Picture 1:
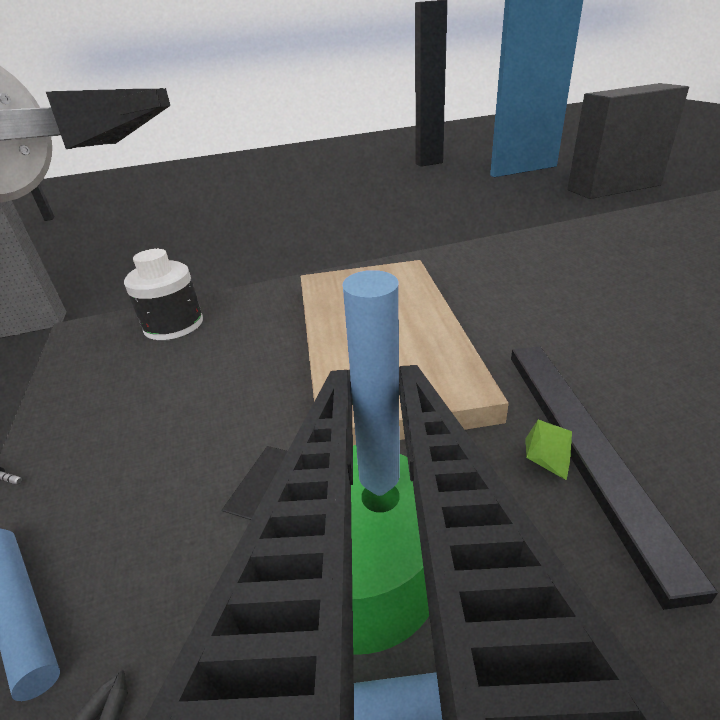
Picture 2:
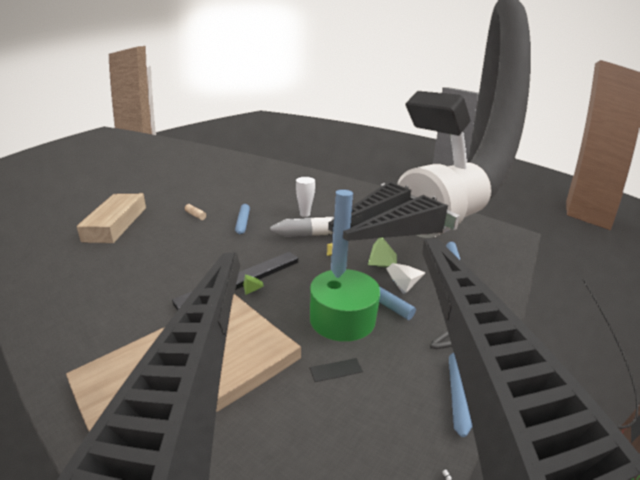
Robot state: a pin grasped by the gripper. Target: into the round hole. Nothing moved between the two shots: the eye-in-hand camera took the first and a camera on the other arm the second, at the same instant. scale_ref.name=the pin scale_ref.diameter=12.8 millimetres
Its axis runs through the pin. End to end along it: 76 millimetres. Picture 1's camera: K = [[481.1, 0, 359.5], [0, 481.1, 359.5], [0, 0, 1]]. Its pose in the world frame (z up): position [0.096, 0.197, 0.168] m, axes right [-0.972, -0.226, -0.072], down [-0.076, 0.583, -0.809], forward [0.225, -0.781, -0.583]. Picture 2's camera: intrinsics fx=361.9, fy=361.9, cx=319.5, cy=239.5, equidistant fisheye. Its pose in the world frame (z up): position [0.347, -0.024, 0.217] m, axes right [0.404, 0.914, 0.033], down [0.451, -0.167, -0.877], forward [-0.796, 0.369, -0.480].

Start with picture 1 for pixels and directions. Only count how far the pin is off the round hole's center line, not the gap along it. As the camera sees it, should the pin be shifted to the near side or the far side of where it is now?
the far side
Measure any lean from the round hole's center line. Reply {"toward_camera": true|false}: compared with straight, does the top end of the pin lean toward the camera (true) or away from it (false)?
{"toward_camera": true}
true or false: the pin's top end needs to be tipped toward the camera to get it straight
false
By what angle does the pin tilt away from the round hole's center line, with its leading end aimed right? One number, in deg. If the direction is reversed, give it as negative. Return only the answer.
-1.0
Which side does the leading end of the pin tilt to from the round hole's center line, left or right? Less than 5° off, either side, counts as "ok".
ok
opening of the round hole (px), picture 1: (380, 496)
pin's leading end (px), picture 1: (379, 490)
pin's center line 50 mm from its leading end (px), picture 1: (374, 370)
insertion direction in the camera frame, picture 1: [0.07, 0.81, 0.58]
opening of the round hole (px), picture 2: (334, 284)
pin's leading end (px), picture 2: (337, 276)
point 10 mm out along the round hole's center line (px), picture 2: (334, 275)
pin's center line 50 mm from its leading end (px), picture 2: (342, 223)
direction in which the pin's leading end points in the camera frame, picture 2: [-0.05, 0.89, 0.45]
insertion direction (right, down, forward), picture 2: [-0.03, 0.88, 0.48]
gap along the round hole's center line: 7.2 mm
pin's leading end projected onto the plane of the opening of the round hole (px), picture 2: (337, 283)
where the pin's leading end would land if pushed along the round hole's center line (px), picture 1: (380, 504)
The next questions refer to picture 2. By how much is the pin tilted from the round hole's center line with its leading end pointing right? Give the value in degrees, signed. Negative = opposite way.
-0.6
